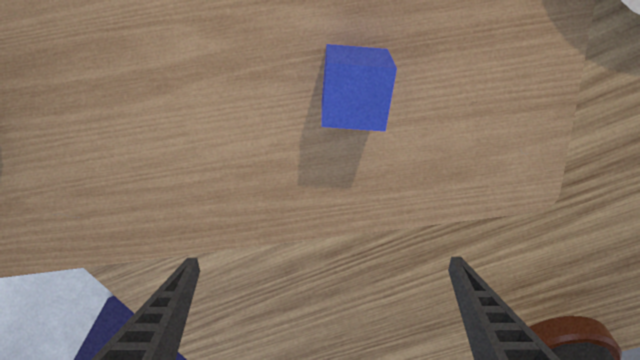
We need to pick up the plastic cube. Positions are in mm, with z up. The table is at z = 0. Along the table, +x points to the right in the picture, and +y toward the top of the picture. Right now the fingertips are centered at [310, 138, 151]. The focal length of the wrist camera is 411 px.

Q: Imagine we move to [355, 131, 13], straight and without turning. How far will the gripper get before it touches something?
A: About 125 mm
